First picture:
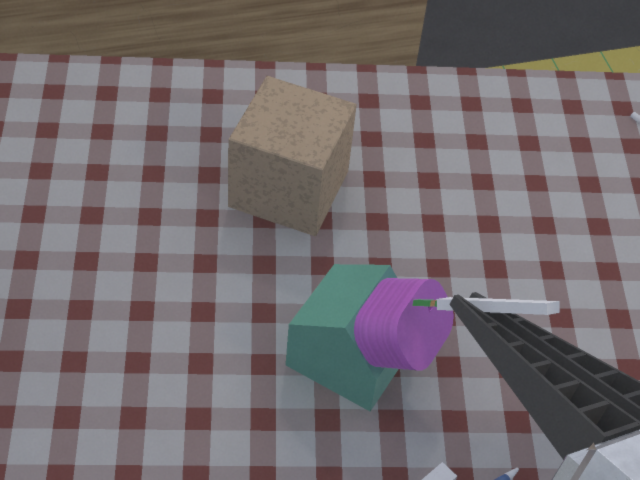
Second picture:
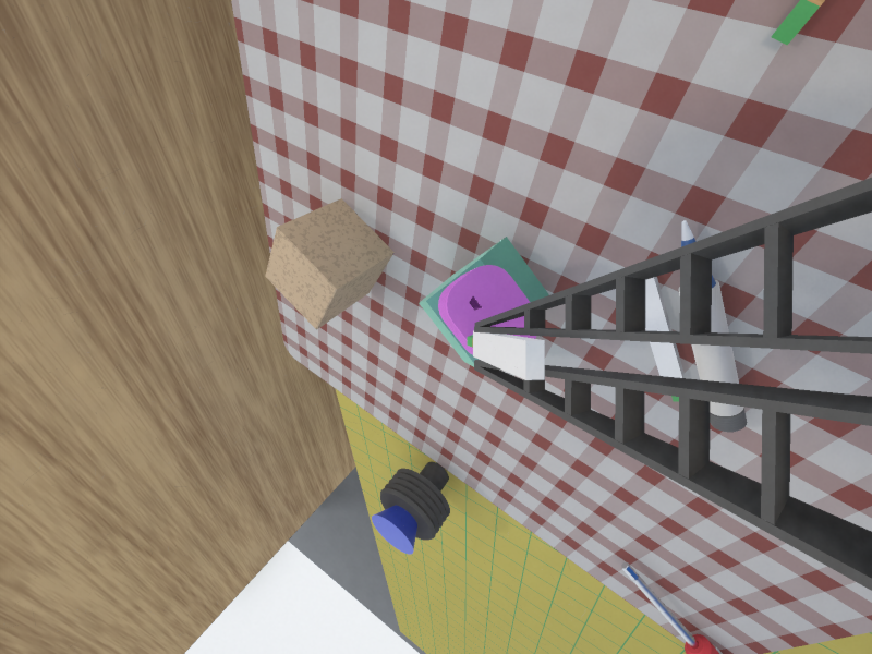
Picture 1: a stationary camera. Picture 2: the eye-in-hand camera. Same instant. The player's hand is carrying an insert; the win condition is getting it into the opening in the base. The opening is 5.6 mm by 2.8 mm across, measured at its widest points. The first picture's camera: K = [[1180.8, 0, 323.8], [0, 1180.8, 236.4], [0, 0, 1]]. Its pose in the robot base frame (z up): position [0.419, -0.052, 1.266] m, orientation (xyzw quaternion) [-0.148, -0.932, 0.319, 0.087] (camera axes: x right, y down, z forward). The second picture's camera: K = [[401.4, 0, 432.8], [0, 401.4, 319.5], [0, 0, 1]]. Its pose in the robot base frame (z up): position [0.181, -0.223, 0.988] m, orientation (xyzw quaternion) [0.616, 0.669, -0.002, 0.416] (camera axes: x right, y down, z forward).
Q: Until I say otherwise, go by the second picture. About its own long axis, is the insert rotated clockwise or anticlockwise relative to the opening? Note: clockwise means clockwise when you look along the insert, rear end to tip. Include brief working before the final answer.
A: Across its tip, its midline runs from (469, 347) to (469, 334)
Matched to the opening, that would run from (473, 345) to (466, 336)
So it's rolled about 38° clockwise
So: clockwise
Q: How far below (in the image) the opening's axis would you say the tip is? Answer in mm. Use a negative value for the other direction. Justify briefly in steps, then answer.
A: Tip at (469, 340), opening at (474, 304)
Gap along the axis ≈ 2.9 mm
Pushed straight in, it lands at (468, 340)
Its miss has a component of 36.4 px toward the bottom of the picture
Scale that way ≈ 2.65 px/mm
Offset = 36.4 / 2.65 = 13.7 mm
So: 13.7
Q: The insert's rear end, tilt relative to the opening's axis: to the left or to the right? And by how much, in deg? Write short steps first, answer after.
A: Tip at (469, 340)
50 mm back along its center line: (515, 354)
If it were straight, that would be at (515, 354)
The difference has a component of 0.0 px to the right
At about 3.92 px/mm, that's 0.0 / 3.92 = 0.0 mm
Its rear end leans asin(0.0 / 50) = 0° that way
So: 0°
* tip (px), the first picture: (415, 302)
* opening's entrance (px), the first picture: (431, 305)
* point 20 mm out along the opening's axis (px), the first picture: (471, 306)
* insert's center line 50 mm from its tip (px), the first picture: (523, 306)
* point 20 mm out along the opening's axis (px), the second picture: (489, 302)
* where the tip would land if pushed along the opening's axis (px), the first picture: (410, 302)
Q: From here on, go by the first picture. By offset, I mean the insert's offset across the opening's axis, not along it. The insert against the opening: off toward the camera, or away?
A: toward the camera
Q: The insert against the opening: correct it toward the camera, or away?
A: away
